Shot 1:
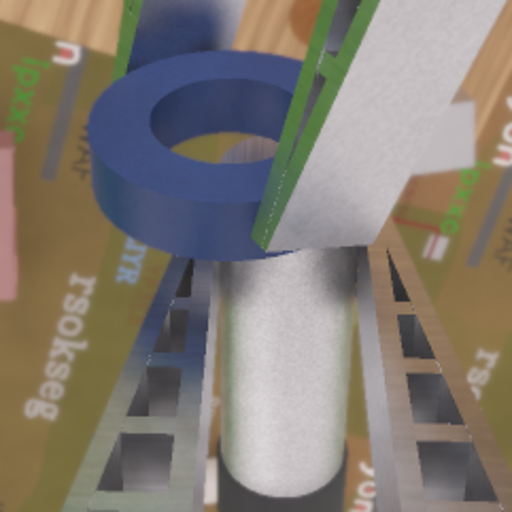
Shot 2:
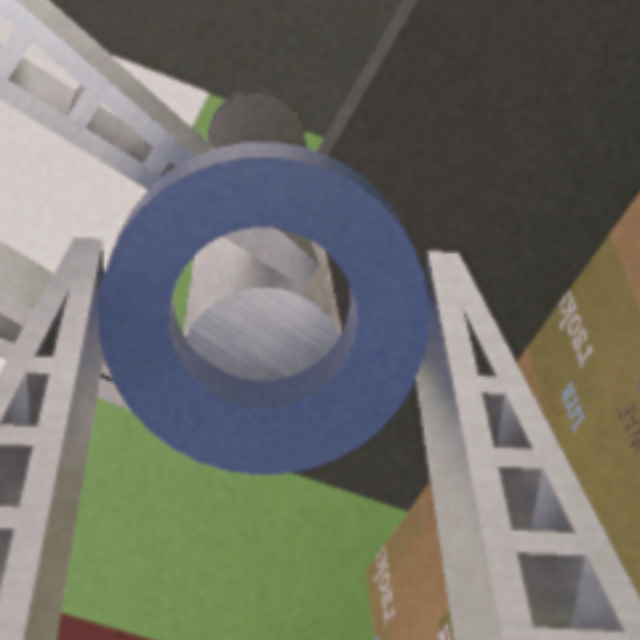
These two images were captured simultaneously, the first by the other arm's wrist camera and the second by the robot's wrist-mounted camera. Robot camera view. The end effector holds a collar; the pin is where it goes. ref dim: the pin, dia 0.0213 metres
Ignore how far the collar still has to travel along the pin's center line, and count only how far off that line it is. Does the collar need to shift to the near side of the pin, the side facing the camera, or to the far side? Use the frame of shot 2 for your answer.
far
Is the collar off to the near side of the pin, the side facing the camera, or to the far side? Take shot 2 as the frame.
near
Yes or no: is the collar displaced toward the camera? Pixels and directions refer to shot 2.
Yes
